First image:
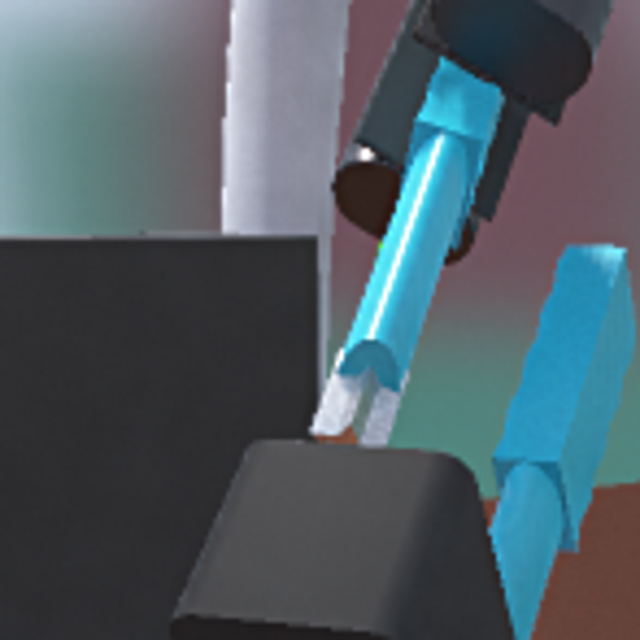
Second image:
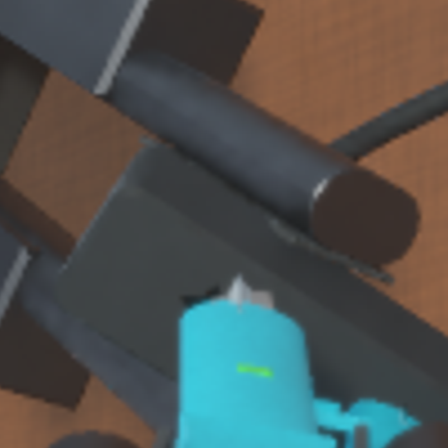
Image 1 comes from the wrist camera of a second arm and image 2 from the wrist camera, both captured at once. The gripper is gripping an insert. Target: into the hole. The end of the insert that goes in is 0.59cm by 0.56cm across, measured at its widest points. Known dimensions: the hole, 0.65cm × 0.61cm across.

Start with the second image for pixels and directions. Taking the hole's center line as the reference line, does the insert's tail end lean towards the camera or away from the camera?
towards
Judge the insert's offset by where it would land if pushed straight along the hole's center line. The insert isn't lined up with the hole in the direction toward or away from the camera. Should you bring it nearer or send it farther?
Farther
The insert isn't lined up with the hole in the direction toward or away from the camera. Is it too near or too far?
Too near
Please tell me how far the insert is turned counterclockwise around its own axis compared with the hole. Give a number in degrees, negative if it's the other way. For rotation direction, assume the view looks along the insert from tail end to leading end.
22
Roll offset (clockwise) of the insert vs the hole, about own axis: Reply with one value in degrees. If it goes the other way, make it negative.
-22
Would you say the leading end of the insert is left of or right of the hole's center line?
right
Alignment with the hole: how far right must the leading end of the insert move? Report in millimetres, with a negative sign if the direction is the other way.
-2.8
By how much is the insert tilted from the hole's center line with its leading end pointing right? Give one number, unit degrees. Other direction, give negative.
-6
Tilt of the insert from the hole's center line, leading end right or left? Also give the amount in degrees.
left, 6 degrees
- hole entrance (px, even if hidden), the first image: [391, 582]
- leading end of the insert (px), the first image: [344, 451]
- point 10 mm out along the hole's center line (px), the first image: [428, 483]
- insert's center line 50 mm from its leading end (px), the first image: [463, 109]
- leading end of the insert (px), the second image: [241, 304]
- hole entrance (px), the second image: [209, 314]
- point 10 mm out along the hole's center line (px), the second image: [197, 350]
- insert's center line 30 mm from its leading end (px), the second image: [250, 427]
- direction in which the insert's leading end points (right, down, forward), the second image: [-0.10, -0.38, 0.92]
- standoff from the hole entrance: 13.1 mm
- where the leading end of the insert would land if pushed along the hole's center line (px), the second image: [254, 259]
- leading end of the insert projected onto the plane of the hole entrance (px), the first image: [293, 578]
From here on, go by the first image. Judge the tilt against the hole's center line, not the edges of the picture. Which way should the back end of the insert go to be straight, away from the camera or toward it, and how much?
Toward the camera, 7 degrees.
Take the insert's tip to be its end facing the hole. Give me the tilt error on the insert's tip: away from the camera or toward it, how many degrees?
Toward the camera, 7°
